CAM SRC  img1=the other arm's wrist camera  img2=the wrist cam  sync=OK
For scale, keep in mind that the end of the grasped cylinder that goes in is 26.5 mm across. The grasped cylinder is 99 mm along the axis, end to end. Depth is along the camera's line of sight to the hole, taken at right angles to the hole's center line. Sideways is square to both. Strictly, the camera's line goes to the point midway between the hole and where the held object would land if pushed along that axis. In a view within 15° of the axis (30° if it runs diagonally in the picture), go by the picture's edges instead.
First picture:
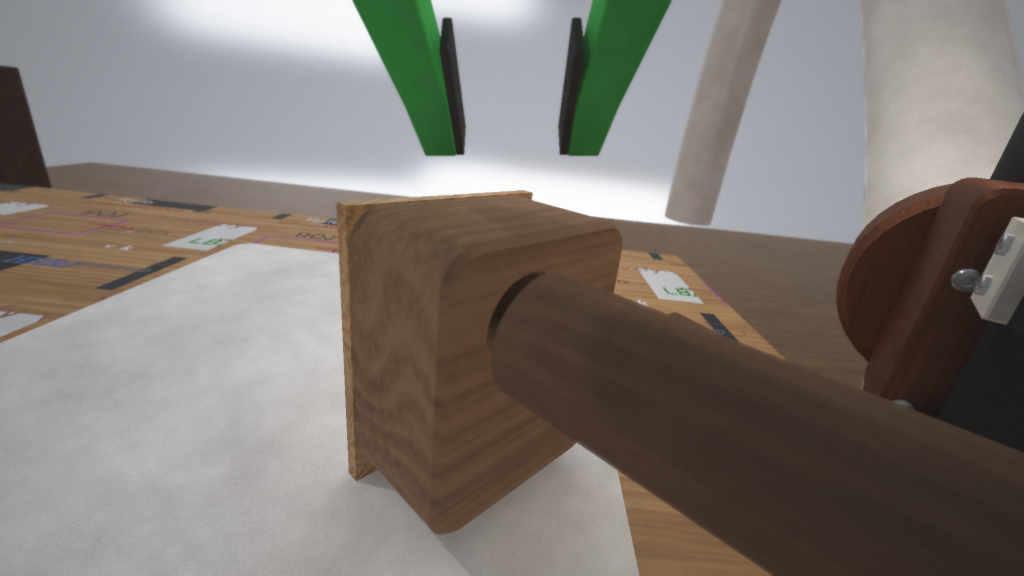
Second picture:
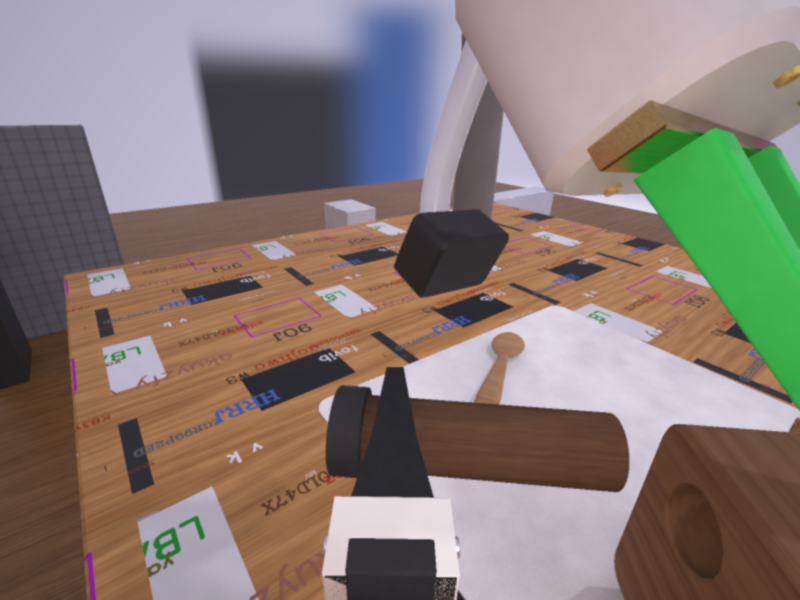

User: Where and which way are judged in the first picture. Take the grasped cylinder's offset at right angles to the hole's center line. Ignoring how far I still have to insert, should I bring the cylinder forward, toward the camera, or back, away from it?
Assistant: I should bring it back.

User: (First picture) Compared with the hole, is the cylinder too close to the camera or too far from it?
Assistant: Too close
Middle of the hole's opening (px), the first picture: (526, 322)
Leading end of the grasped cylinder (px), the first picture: (539, 335)
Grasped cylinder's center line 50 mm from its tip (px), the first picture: (827, 486)
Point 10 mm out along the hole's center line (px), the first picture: (555, 336)
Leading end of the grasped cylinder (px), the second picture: (610, 451)
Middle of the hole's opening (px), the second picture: (690, 528)
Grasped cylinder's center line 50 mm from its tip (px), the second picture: (468, 439)
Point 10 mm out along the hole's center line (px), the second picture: (657, 525)
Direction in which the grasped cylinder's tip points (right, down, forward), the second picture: [1.00, 0.06, -0.07]
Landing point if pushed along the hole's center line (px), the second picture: (669, 455)
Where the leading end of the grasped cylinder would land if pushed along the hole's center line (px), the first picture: (473, 301)

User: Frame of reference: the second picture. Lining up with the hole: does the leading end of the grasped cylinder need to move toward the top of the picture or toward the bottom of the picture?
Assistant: Down

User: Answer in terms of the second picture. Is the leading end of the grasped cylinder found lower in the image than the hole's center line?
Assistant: No
